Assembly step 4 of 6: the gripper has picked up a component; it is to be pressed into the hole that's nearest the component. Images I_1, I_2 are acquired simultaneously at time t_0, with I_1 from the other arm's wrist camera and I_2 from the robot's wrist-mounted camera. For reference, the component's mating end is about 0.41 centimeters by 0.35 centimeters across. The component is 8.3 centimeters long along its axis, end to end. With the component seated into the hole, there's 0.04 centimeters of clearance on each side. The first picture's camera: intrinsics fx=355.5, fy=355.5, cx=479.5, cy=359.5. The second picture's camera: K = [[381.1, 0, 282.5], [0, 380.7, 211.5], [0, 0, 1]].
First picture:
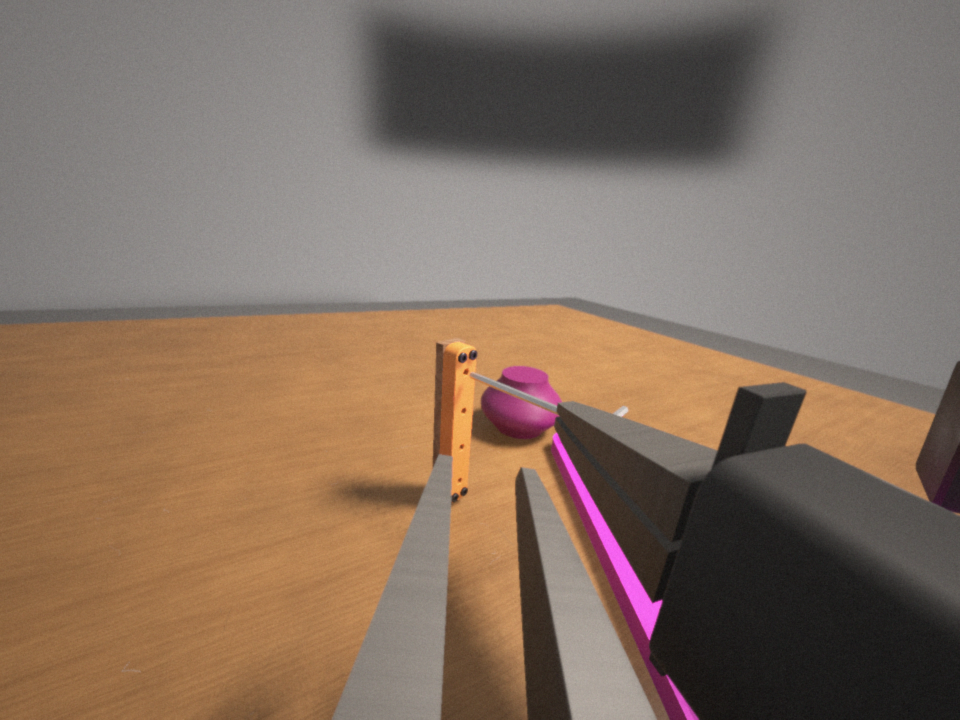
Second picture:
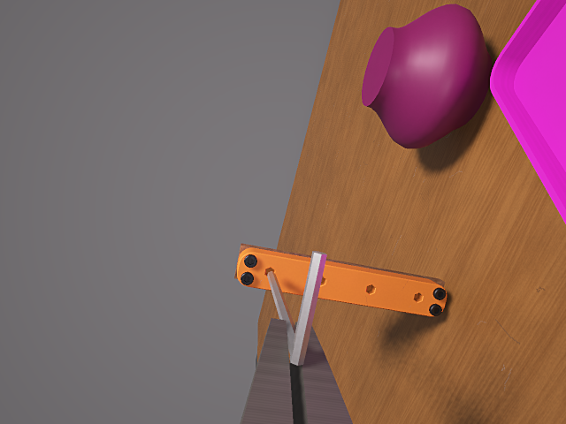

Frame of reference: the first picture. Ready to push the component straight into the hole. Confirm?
Yes. It's lined up and straight, so push it straight in.
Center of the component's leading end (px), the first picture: (471, 374)
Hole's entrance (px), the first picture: (466, 372)
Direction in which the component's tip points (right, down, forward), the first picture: [-0.74, -0.27, 0.62]
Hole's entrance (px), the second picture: (270, 272)
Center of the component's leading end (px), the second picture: (271, 274)
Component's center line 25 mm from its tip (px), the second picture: (276, 290)
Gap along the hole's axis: 4.2 mm
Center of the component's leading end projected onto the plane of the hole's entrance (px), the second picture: (270, 272)
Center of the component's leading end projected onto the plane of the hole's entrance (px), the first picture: (466, 372)
